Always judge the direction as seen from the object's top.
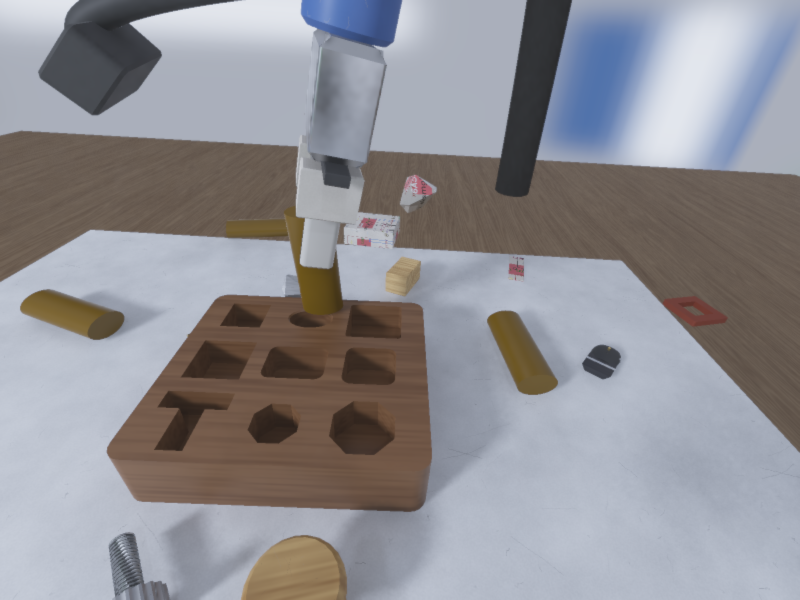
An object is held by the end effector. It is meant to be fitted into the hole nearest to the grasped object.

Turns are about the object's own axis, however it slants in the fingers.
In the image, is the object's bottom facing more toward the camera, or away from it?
Away

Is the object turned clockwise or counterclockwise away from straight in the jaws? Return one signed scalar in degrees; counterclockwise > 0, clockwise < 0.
-10

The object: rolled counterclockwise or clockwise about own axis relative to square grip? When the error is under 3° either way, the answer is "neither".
Clockwise
